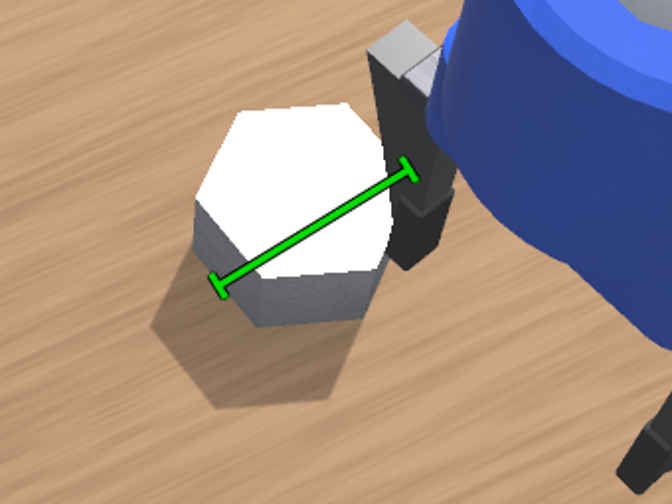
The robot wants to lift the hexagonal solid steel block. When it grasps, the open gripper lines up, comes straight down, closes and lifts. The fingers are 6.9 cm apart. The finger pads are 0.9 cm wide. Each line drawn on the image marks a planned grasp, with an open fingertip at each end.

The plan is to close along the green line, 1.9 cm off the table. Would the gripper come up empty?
No.
